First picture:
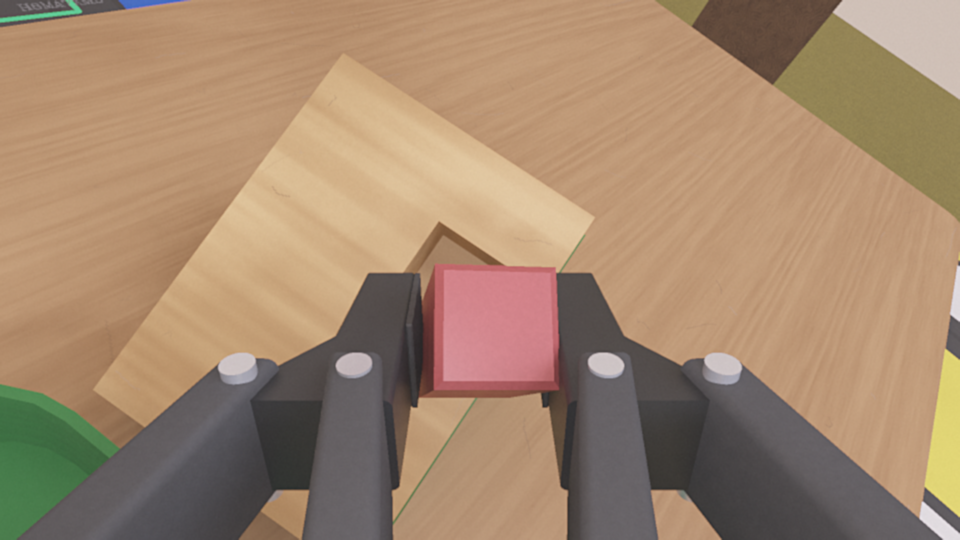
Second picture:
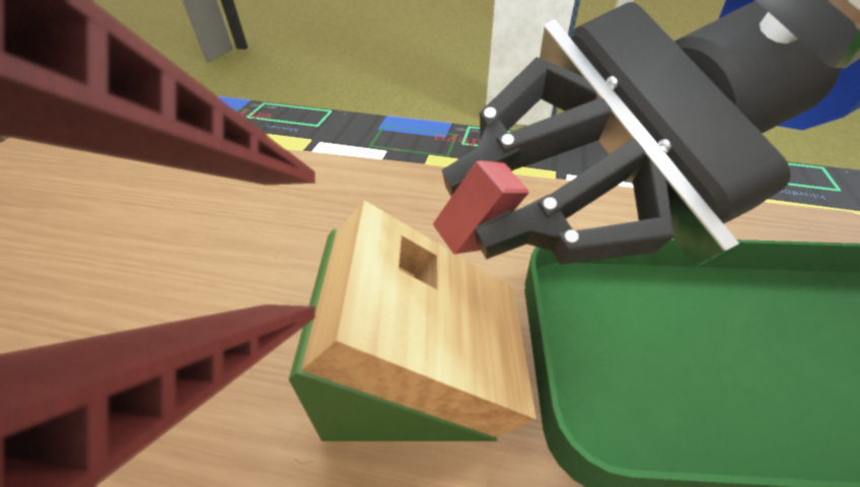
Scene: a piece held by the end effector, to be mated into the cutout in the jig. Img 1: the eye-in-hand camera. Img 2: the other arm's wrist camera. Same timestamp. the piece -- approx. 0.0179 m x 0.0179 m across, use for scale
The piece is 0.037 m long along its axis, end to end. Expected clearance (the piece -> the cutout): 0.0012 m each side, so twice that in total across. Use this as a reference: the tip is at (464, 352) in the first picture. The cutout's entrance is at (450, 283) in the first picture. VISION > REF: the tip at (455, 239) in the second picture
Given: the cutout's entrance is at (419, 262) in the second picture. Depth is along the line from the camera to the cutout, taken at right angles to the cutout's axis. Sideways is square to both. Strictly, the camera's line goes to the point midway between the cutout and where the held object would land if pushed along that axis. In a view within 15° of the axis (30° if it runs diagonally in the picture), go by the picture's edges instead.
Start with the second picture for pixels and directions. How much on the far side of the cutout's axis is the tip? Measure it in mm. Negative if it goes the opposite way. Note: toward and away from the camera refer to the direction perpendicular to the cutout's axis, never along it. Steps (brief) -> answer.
Tip at (455, 239), cutout at (419, 262)
Gap along the axis ≈ 12.5 mm
Pushed straight in, it lands at (437, 254)
Its miss has a component of 19.3 px further from the camera
Scale that way ≈ 1.28 px/mm
Offset = 19.3 / 1.28 = 15.1 mm
So: 15.1

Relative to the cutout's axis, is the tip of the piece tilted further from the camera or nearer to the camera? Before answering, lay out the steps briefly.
If it were straight, the piece would be seen about 60° from end-on
It's seen about 58° from end-on
Its rear end leans 60 - 58 = 2° nearer to the camera, so its tip points further from the camera
So: Further

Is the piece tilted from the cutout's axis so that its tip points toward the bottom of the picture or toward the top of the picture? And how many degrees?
Down, 10 deg

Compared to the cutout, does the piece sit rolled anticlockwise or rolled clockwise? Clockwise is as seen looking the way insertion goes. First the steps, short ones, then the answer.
Across its tip, its midline runs from (446, 226) to (465, 252)
Matched to the cutout, that would run from (454, 228) to (457, 250)
So it's rolled about 34° anticlockwise
So: Anticlockwise
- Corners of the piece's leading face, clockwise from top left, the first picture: (425, 312), (502, 314), (503, 391), (424, 392)
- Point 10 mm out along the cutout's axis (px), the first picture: (448, 278)
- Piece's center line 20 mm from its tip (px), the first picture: (479, 340)
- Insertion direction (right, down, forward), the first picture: [0.00, 0.13, 0.99]
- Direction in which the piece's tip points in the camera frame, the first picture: [-0.15, 0.23, 0.96]
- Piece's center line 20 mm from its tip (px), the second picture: (480, 206)
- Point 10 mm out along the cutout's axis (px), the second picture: (433, 249)
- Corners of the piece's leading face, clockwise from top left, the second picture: (434, 227), (457, 225), (476, 250), (453, 253)
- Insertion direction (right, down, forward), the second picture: [-0.63, 0.55, 0.55]
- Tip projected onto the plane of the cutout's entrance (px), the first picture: (465, 351)
